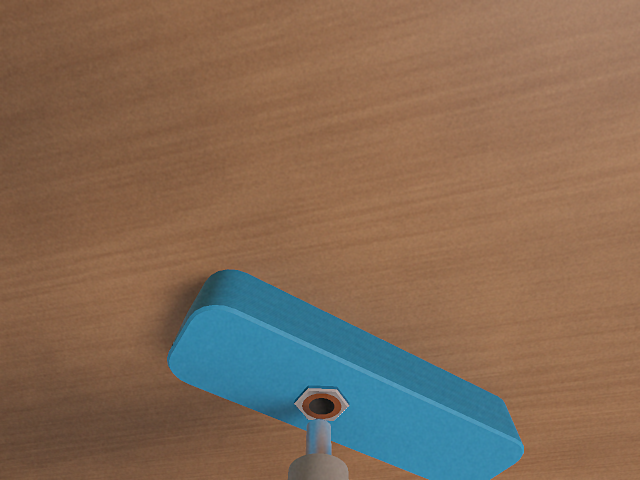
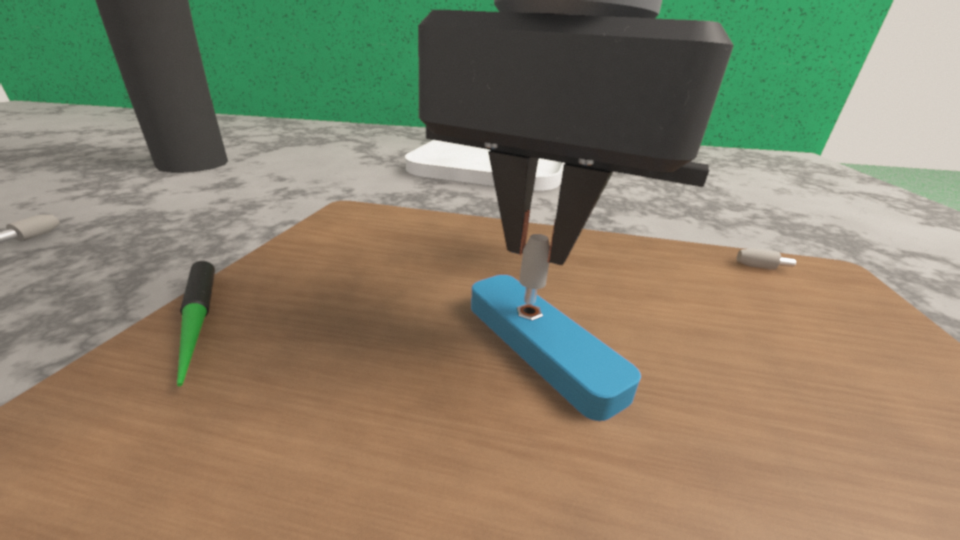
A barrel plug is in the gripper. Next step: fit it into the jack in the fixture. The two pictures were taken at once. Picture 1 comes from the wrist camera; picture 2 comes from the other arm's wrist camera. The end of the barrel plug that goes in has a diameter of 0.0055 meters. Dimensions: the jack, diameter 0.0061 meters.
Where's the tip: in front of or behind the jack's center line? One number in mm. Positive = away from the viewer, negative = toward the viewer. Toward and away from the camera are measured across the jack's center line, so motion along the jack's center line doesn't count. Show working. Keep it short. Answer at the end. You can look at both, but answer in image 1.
Image 1: tip at [318, 424], jack at [321, 406]
Image 2: tip at [529, 302], jack at [529, 310]
Let g be the gap along the axis, d the offset away from image 1's camera, and s the offset to the right in image 1
s ≈ -0.6 mm
In image 1 it looks 3.7 mm out along the axis: 0.8 g + 0.6 d = 3.7
In image 2 it looks 3.8 mm out along the axis: 0.82 g - 0.55 d - 0.16 s = 3.8
Solving: g = 4.6 mm, d = 0.1 mm
Answer: +0.1

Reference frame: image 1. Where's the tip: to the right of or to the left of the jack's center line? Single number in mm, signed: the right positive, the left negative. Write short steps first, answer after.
Tip at [318, 424], jack at [321, 406]
Gap along the axis ≈ 4.6 mm
Pushed straight in, it lands at [319, 406]
Its miss has a component of 2.5 px to the left
Scale that way ≈ 4.21 px/mm
Offset = 2.5 / 4.21 = 0.6 mm
Answer: -0.6

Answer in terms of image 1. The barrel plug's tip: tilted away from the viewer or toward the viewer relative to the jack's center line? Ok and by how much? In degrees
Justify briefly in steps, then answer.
Tip at [318, 424]
10 mm back along its center line: [318, 467]
If it were straight, that would be at [317, 468]
The difference has a component of 1.0 px toward the viewer
At about 2.77 px/mm, that's 1.0 / 2.77 = 0.4 mm
Its rear end leans asin(0.4 / 10) = 2° that way, so its tip points away from the viewer
Answer: Away, 2°

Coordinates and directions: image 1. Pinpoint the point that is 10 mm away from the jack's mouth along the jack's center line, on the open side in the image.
[320, 446]

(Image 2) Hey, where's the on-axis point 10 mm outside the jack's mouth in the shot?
[531, 293]

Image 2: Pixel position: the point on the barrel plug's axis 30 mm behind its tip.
[538, 244]

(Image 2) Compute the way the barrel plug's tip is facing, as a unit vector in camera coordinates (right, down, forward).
[-0.07, 0.87, 0.49]

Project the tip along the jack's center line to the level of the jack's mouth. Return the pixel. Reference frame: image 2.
[528, 310]
